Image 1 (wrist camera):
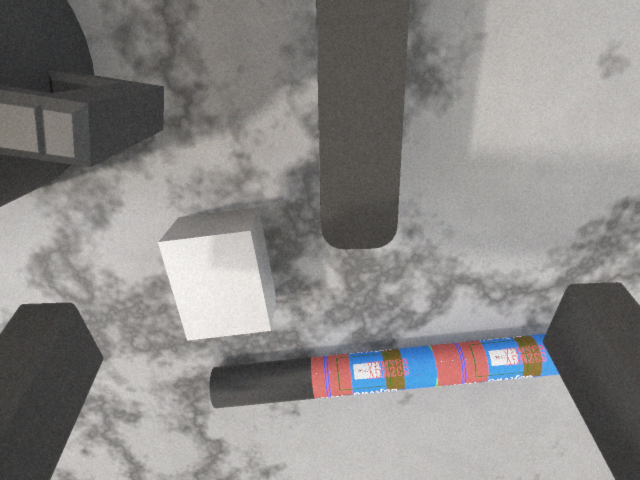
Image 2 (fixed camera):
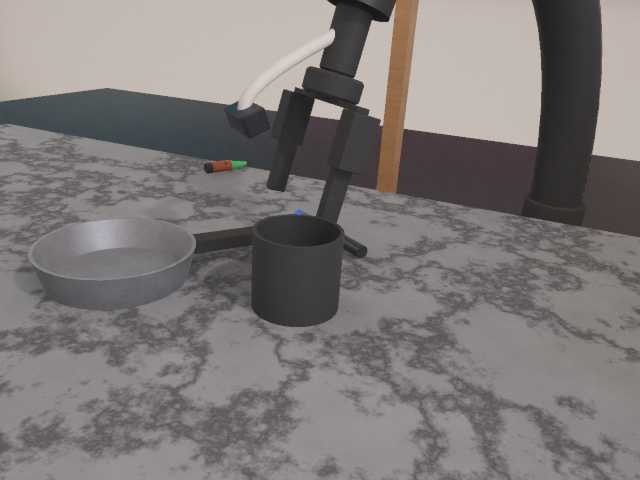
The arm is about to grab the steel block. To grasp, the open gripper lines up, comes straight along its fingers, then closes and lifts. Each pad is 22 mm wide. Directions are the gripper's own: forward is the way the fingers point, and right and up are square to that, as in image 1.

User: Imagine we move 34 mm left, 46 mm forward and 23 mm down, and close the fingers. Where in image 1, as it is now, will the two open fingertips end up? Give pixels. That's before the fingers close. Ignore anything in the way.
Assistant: [69, 275] and [379, 263]

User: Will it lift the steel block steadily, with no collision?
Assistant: Yes

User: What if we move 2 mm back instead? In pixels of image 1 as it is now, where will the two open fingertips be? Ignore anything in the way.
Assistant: [89, 335] and [554, 318]

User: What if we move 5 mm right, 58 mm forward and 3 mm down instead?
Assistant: [175, 205] and [491, 193]

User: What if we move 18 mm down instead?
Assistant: [116, 373] and [531, 358]

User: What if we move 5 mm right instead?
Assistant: [113, 329] and [572, 312]

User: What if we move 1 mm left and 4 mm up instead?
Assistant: [81, 319] and [550, 302]
